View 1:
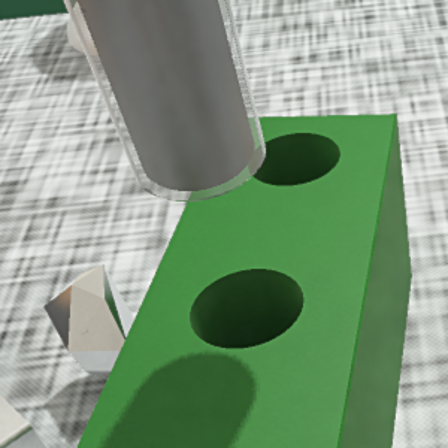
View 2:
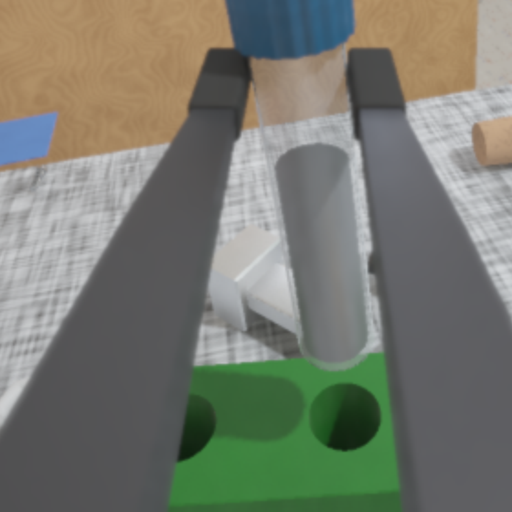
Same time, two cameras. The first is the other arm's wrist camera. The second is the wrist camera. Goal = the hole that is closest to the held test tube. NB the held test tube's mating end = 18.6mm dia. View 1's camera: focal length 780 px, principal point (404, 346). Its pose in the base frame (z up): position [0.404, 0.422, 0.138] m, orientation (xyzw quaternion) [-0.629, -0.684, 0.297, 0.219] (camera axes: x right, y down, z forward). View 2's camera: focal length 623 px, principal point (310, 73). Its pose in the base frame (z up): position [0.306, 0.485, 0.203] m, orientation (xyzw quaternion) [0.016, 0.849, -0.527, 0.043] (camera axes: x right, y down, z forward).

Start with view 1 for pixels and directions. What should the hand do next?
It's lined up and straight, so slide it straight in.

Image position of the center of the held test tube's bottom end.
(202, 165)

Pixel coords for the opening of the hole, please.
(246, 306)

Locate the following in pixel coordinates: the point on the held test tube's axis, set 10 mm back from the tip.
(182, 102)

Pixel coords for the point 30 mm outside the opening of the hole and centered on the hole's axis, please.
(199, 154)

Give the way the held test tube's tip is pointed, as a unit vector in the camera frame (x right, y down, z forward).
[0.08, 0.66, 0.74]

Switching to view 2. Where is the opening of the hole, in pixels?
(344, 415)

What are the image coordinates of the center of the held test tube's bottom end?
(336, 340)

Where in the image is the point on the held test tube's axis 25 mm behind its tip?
(325, 264)

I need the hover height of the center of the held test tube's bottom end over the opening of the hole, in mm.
28.3

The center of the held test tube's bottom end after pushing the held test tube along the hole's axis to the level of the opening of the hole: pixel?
(344, 415)

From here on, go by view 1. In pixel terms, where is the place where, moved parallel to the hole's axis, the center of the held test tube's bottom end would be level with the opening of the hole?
(246, 307)
